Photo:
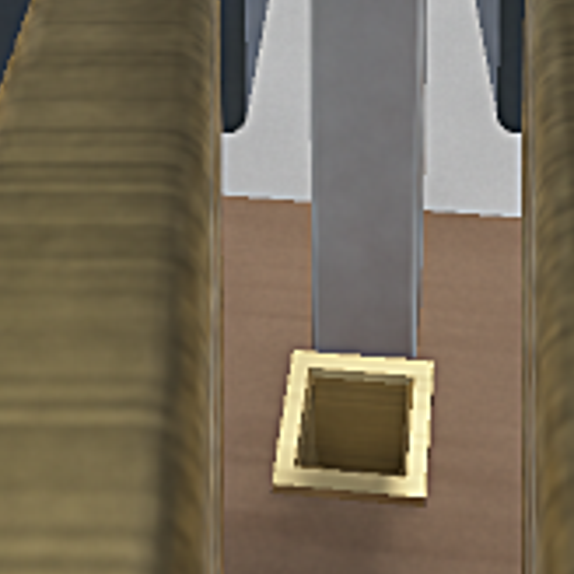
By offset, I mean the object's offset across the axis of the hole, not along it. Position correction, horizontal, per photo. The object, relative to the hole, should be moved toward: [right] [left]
Left
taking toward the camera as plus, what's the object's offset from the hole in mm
+2.6 mm
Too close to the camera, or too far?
Too close.
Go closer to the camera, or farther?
Farther.
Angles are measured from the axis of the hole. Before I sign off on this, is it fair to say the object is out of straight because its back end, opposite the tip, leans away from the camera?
Yes
